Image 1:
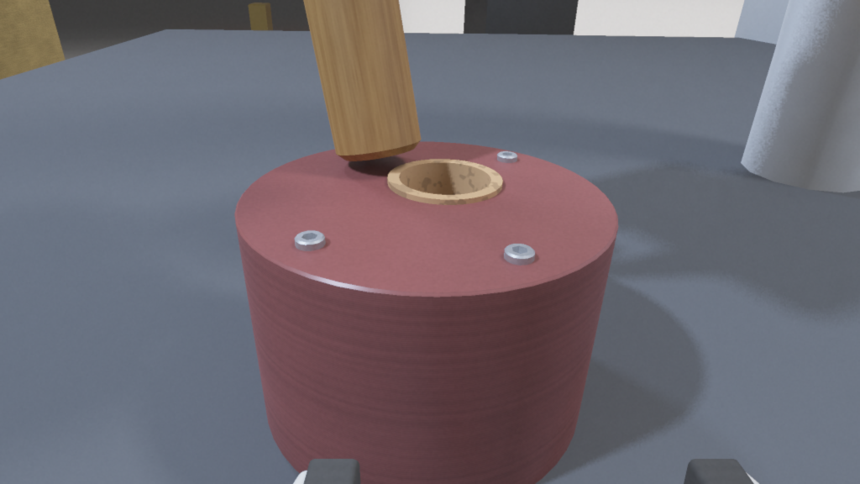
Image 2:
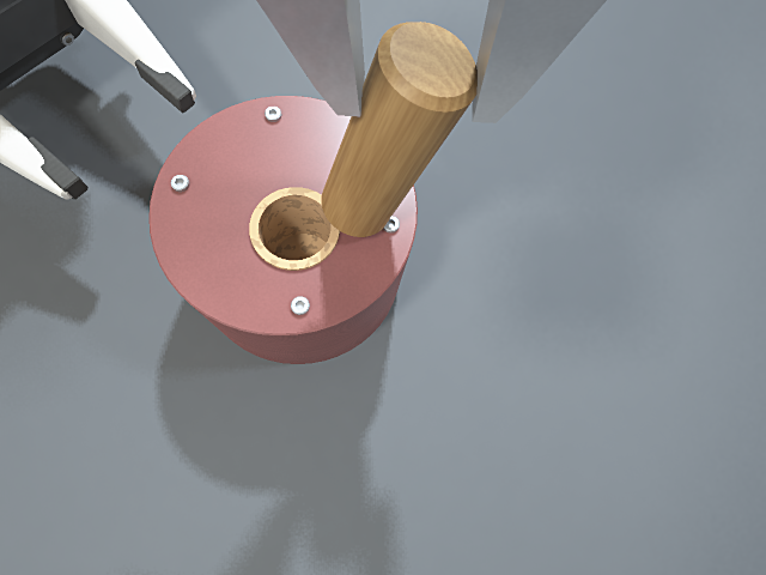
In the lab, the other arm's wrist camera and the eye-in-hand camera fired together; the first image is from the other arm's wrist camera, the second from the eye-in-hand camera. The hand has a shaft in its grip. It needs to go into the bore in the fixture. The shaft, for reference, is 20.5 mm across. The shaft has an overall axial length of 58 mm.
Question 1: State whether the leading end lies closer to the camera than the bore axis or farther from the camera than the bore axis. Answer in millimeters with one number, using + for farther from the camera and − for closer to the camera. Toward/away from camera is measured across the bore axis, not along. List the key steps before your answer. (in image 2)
Image 2: leading end at (354, 207), bore at (294, 226)
Image 1: leading end at (380, 153), bore at (445, 177)
Let g be the gap along the axis, d the offset away from image 2's camera, and s the offset to the right in image 2
s ≈ 17.8 mm
In image 2 it looks 1.8 mm out along the axis: 0.43 g + 0.89 d - 0.13 s = 1.8
In image 1 it looks 5.2 mm out along the axis: 0.94 g - 0.26 d + 0.23 s = 5.2
Solving: g = 2.2 mm, d = 3.6 mm
Answer: 3.6
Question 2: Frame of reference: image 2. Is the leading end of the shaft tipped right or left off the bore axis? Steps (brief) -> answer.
Leading end at (354, 207)
50 mm back along its center line: (418, 87)
If it were straight, that would be at (358, 86)
The difference has a component of 60.9 px right
At about 5.08 px/mm, that's 60.9 / 5.08 = 12.0 mm
Its top leans asin(12.0 / 50) = 14° that way, so its leading end points left
Answer: left
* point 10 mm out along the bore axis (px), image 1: (446, 133)
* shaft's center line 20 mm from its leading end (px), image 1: (363, 66)
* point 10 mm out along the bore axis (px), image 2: (290, 211)
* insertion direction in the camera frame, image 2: [-0.07, 0.30, 0.95]
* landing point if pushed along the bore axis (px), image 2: (354, 210)
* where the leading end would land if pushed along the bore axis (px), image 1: (380, 162)
